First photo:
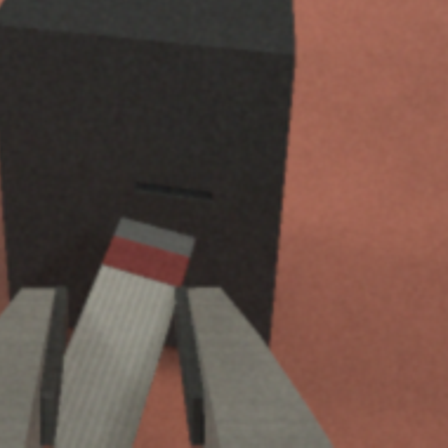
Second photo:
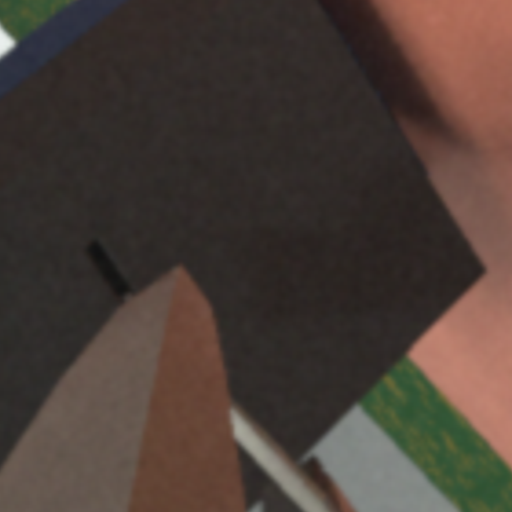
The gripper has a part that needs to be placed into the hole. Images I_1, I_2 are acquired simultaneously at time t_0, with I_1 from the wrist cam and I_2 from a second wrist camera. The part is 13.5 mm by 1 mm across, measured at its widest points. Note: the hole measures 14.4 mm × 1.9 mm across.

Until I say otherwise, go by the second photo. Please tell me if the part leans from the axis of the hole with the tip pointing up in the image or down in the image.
up
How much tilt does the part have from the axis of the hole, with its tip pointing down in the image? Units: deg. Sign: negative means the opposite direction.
-5
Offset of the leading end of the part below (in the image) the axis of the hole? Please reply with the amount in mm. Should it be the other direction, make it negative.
+1.5
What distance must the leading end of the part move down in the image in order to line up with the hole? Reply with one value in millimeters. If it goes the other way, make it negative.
-1.5
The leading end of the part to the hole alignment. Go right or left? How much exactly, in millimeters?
left, 0.7 mm
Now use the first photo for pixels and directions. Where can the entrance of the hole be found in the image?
(173, 192)
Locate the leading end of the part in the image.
(157, 229)
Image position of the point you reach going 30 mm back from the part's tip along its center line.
(97, 396)
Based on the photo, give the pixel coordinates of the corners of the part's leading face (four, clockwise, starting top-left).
(121, 217), (194, 237), (194, 241), (121, 221)
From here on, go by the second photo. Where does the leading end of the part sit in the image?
(154, 335)
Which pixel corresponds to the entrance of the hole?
(122, 289)
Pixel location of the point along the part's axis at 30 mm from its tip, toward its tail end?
(303, 492)
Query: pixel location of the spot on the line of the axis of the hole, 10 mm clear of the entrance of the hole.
(149, 323)
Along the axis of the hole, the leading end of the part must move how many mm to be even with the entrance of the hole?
9.8 mm
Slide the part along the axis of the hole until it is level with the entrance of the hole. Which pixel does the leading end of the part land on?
(128, 300)
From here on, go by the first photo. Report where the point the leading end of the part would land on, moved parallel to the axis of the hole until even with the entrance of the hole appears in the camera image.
(164, 189)
